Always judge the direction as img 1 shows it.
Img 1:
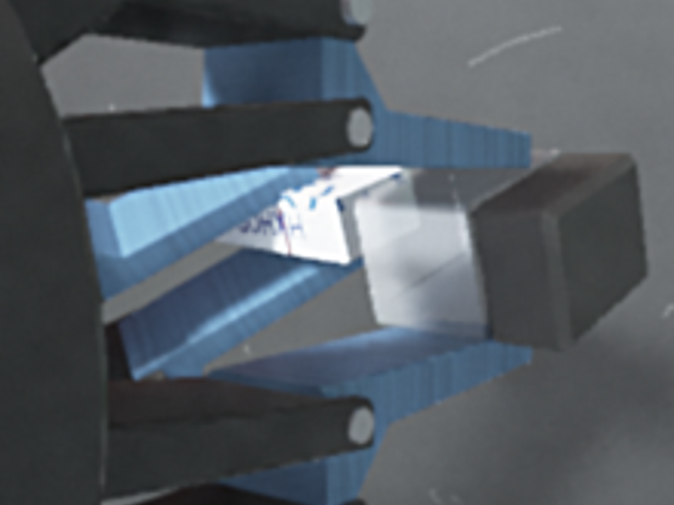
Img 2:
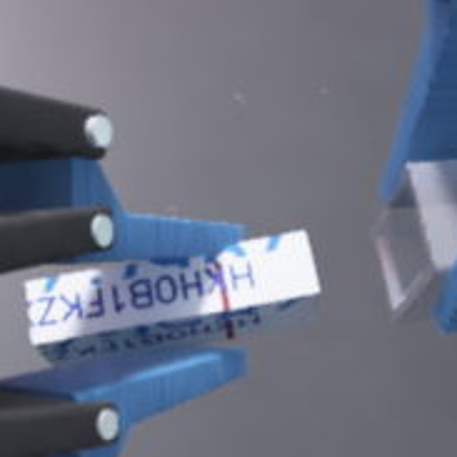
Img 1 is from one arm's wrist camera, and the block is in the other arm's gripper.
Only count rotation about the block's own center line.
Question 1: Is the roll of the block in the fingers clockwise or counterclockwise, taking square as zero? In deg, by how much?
24.0° clockwise
